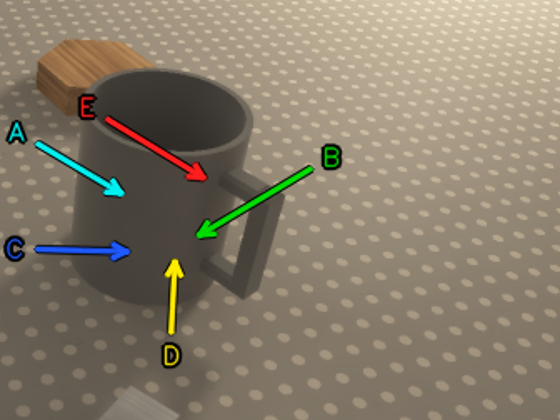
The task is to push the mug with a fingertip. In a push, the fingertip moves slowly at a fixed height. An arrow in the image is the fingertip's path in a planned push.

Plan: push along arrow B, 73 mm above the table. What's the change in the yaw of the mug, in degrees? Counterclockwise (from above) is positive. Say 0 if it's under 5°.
-46
